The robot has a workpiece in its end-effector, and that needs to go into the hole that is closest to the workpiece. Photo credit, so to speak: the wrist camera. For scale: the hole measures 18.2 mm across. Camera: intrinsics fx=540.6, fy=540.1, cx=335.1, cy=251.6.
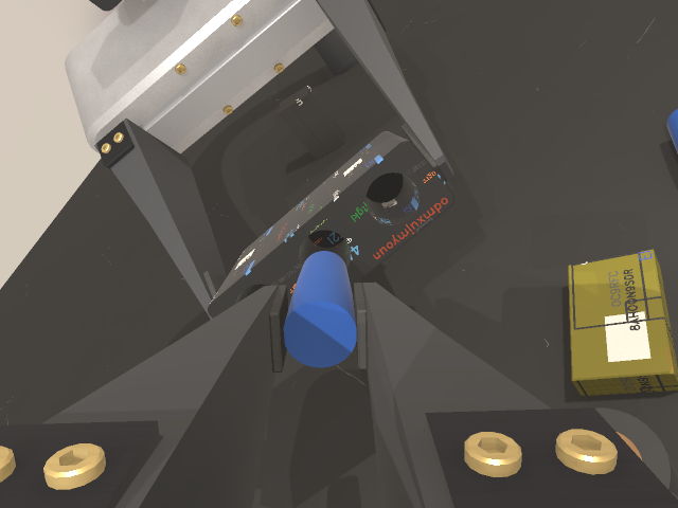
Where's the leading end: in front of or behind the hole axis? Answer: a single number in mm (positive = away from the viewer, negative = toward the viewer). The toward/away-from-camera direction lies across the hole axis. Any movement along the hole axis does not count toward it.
3

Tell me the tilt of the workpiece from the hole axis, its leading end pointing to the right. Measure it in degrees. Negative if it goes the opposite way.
0

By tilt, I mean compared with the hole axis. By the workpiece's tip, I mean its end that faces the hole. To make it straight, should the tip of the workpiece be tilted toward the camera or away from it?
The tip should be tilted 3° away from the camera.

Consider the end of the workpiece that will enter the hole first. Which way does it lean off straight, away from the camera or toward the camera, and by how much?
Toward the camera, 3°
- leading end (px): [324, 272]
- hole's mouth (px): [324, 255]
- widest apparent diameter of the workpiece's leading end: 45 px
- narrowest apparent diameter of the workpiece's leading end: 42 px
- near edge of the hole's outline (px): [326, 230]
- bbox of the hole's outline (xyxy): [299, 230, 350, 279]
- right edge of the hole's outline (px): [350, 257]
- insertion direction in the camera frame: [0.00, -0.26, 0.97]
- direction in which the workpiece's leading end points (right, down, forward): [0.01, -0.31, 0.95]
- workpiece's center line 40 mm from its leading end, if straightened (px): [321, 317]
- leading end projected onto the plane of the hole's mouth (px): [325, 262]
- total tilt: 3°
